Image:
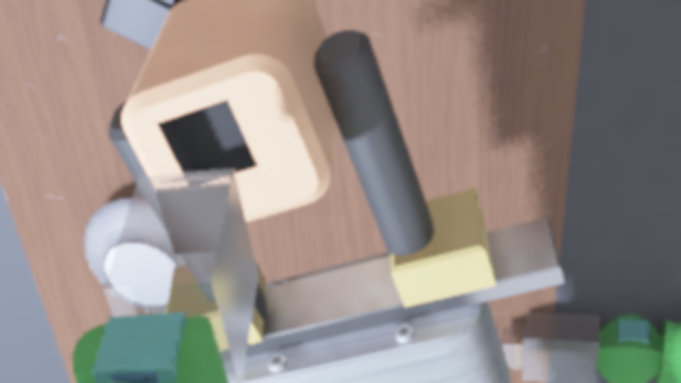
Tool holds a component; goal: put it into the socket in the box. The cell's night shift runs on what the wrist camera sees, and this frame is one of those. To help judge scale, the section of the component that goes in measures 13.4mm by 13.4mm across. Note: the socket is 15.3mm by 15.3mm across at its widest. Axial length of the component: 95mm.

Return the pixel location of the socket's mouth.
[207, 145]
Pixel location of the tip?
[207, 198]
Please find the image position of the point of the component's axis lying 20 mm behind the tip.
[191, 270]
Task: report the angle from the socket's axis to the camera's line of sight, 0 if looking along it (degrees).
30
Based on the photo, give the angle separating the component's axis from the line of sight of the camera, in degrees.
37
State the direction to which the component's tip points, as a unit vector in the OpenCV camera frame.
[0.08, -0.70, 0.71]
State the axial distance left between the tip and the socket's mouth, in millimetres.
22
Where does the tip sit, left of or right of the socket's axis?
right
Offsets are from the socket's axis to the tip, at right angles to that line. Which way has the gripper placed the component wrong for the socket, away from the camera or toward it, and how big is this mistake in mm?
Toward the camera, 2 mm.
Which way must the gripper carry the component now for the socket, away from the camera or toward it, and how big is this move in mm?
Away from the camera, 2 mm.
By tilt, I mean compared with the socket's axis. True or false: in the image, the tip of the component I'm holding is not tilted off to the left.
False
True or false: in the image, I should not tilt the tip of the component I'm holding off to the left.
True
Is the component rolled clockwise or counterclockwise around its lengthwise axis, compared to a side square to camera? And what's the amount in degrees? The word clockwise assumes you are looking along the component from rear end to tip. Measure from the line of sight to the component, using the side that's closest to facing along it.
23 degrees counterclockwise
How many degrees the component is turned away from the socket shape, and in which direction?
13° clockwise
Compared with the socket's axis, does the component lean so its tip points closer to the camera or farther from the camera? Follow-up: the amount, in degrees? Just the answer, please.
5 degrees closer
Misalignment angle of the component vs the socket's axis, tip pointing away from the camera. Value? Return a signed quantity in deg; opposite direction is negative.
-5
